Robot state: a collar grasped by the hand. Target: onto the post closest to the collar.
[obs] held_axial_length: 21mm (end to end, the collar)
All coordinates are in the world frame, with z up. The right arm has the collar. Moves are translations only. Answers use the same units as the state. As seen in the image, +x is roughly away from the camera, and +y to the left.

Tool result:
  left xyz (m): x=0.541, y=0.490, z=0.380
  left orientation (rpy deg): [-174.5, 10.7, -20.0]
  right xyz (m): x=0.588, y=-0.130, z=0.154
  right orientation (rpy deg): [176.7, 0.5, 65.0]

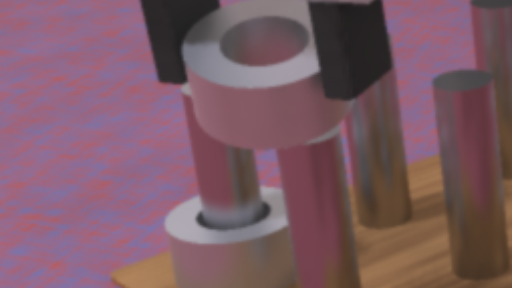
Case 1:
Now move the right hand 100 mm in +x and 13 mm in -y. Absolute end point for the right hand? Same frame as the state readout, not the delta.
x=0.688, y=-0.143, z=0.154
